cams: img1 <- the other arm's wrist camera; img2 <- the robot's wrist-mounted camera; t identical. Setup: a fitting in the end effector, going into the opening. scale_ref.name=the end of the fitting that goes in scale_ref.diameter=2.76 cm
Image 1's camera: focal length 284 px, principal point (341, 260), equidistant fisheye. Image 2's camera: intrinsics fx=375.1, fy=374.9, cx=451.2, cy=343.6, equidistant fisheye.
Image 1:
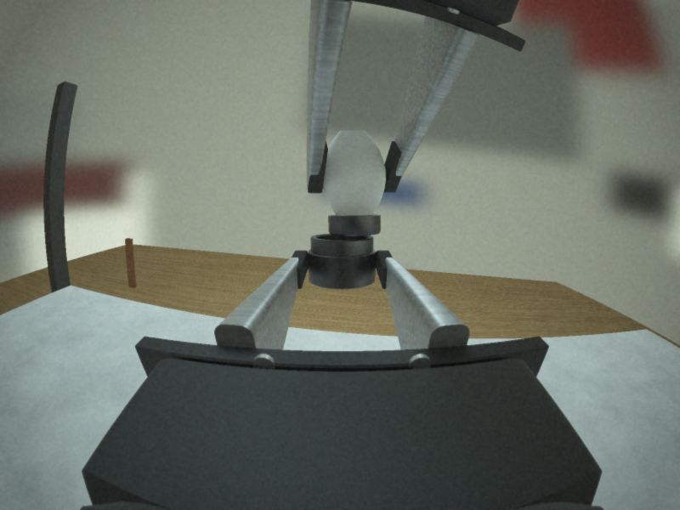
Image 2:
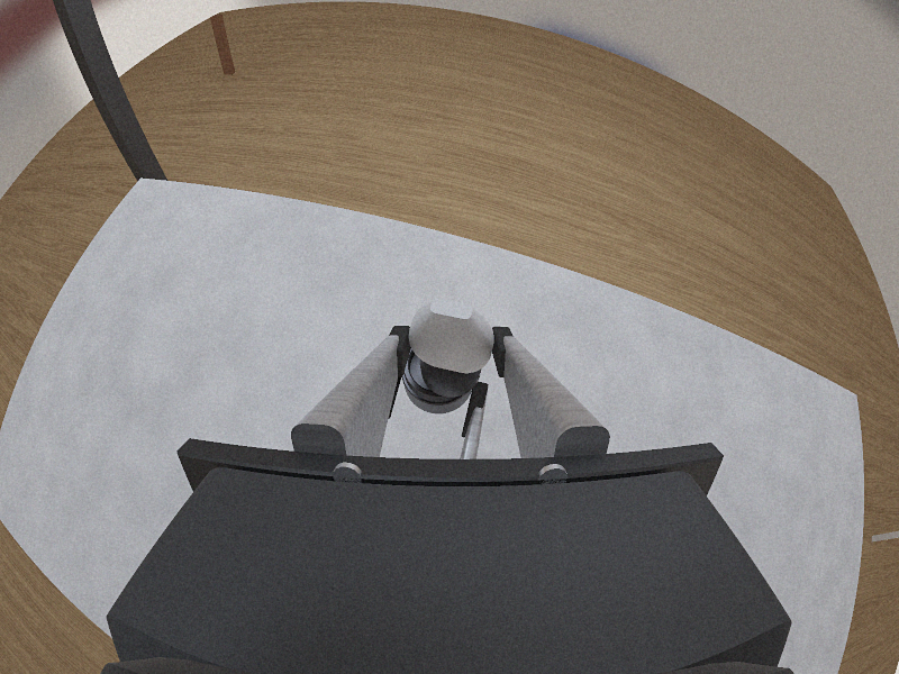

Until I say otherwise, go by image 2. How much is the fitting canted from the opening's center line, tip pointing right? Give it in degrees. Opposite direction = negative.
1
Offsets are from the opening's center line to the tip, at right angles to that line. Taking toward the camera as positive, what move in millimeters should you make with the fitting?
-4.2 mm
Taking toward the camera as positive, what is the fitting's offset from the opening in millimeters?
4.2 mm
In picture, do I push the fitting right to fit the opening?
No
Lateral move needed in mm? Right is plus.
-6.0 mm
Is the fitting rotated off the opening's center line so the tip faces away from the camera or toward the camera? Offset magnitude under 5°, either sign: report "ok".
ok
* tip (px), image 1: (354, 233)
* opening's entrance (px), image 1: (342, 236)
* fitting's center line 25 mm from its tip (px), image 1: (353, 185)
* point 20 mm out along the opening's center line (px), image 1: (342, 199)
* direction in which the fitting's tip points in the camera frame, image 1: [0.02, 0.98, 0.20]
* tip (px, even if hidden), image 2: (450, 370)
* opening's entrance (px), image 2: (438, 363)
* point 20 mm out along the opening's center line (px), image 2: (438, 344)
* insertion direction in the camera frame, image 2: [-0.03, 0.44, 0.90]
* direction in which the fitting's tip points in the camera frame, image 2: [0.00, 0.45, 0.90]
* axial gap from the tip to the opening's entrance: 2.1 mm
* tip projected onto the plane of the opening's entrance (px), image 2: (450, 371)
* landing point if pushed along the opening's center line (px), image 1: (354, 237)
